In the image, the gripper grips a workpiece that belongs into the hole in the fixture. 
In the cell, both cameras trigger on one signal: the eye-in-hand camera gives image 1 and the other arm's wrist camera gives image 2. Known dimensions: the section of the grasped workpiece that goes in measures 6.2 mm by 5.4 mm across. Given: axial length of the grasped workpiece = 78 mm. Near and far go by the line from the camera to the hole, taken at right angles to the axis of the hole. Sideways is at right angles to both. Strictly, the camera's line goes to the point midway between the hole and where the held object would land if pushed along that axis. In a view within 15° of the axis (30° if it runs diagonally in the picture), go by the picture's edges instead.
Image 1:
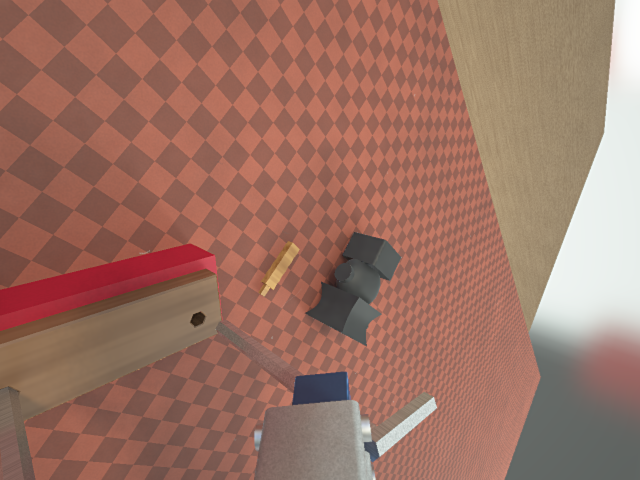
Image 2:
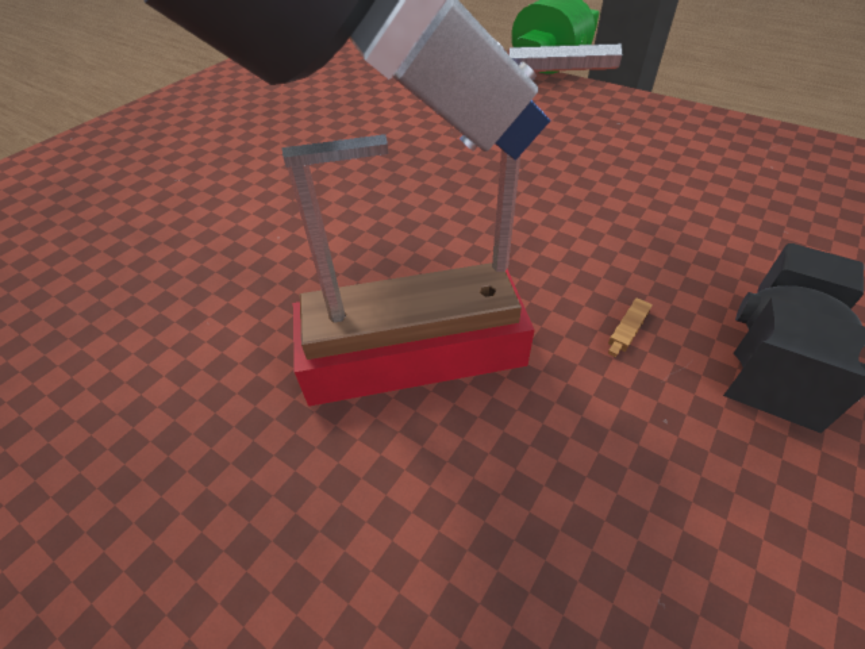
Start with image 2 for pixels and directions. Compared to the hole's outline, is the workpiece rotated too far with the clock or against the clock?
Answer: with

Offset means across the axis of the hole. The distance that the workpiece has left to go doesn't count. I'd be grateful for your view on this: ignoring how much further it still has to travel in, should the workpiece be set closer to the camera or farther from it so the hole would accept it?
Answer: closer

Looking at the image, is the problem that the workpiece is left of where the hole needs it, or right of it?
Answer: It's right of it.

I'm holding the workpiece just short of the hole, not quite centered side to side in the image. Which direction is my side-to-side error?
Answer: Rightward.
